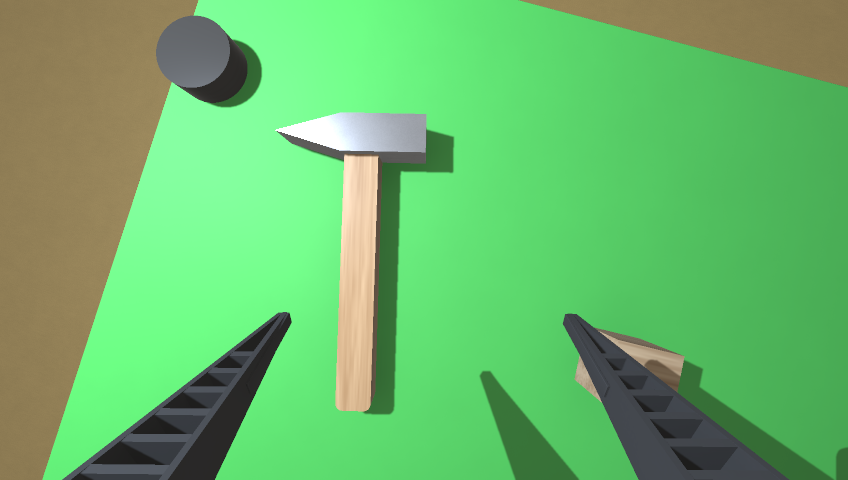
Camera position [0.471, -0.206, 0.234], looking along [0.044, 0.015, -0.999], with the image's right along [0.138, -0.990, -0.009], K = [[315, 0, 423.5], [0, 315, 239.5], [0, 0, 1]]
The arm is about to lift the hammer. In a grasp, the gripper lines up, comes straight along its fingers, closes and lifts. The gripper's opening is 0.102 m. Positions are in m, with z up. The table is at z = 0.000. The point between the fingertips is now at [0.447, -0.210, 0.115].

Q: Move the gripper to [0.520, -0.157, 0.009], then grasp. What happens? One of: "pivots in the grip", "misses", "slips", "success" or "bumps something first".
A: success
